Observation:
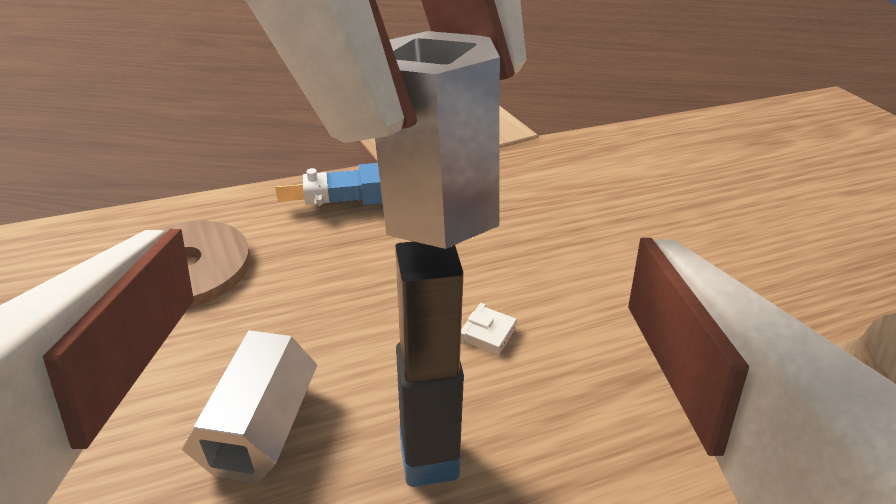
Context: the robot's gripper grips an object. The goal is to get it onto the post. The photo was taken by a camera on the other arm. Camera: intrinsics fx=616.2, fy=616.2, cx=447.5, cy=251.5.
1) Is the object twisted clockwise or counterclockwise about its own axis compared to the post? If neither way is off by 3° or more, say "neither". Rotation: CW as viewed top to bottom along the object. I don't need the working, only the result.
Clockwise
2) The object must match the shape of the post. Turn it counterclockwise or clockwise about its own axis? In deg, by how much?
36° counterclockwise
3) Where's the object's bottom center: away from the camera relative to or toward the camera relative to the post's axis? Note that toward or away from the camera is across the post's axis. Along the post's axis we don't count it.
Away
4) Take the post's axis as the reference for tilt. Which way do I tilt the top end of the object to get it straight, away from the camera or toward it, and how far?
Toward the camera, 5 degrees
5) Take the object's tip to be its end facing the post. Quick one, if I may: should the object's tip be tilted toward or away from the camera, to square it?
Away
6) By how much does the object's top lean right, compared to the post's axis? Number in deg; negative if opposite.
-3
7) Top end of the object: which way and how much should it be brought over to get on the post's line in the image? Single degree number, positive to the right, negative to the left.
3°
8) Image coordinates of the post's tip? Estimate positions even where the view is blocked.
(428, 258)
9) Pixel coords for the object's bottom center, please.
(440, 215)
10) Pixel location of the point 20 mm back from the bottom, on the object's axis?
(435, 125)
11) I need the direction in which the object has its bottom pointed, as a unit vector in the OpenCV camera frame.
[0.04, 0.82, 0.56]
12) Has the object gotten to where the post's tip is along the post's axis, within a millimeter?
No
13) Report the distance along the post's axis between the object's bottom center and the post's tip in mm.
6.4 mm
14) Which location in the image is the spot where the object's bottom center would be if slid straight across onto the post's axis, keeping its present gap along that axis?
(428, 234)
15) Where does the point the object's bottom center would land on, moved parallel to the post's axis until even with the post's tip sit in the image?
(440, 239)
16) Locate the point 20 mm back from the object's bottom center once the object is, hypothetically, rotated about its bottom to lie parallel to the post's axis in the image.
(441, 128)
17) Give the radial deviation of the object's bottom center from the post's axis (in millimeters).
7.1
